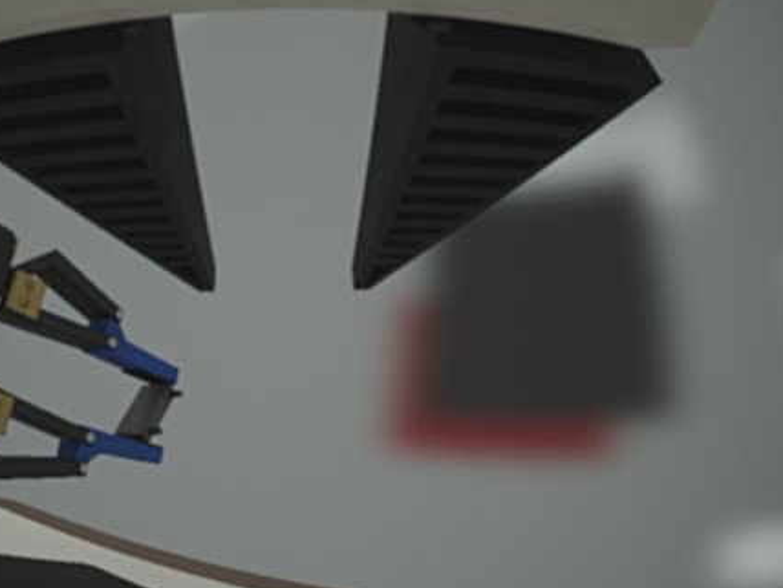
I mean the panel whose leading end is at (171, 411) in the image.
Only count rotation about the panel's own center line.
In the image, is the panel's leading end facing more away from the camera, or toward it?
Toward
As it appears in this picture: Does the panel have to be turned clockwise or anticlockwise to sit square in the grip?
Anticlockwise
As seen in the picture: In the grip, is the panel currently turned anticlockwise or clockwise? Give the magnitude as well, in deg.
Clockwise, 25 degrees
